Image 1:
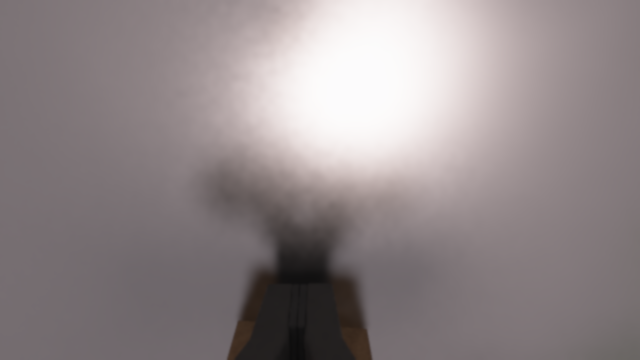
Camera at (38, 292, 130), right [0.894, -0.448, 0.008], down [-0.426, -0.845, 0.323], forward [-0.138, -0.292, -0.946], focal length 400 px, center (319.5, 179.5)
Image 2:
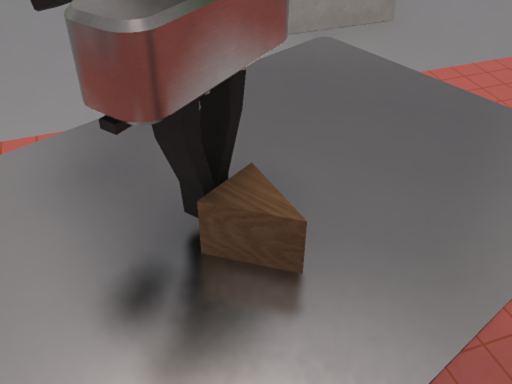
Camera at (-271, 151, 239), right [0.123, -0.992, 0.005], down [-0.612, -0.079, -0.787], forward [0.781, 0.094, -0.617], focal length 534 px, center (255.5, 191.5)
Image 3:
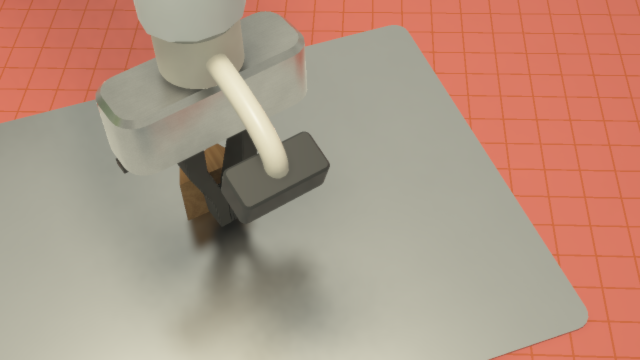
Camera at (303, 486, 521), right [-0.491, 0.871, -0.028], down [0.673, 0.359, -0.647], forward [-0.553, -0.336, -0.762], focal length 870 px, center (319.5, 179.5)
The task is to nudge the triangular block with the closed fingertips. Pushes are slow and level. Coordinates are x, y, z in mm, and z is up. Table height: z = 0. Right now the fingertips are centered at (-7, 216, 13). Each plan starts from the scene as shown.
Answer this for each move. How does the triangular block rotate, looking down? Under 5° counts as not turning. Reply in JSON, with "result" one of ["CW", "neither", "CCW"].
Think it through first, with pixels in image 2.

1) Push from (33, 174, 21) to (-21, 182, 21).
Center of mass: (251, 220)
Path: (275, 167) to (254, 216)
Looking along the push, its line passes 1 mm left of the center of mass.
The fingertip meets that side 46° from head-on, so it slides along it, and the force ends up right of the center of mass.
That turns it counterclockwise.
Answer: {"result": "CCW"}

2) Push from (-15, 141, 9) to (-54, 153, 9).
Center of mass: (251, 220)
Path: (319, 230) to (297, 272)
Looking along the push, its line passes 38 mm left of the center of mass.
Pushing on the left turns it clockwise.
Answer: {"result": "CW"}

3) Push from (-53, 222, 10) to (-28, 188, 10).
Center of mass: (251, 220)
Path: (180, 259) to (244, 236)
Looking along the push, its line passes 1 mm right of the center of mass.
The fingertip meets that side 46° from head-on, so it slides along it, and the force ends up left of the center of mass.
That turns it clockwise.
Answer: {"result": "CW"}

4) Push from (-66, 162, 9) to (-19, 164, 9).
Center of mass: (251, 220)
Path: (280, 286) to (282, 231)
Looking along the push, its line passes 20 mm right of the center of mass.
Pushing on the right turns it counterclockwise.
Answer: {"result": "CCW"}

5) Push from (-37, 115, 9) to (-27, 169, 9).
Center of mass: (251, 220)
Path: (361, 259) to (273, 239)
The line of the push goes through the center of mass.
The fingertip meets that side 46° from head-on, so it slides along it, and the force ends up left of the center of mass.
That turns it clockwise.
Answer: {"result": "CW"}
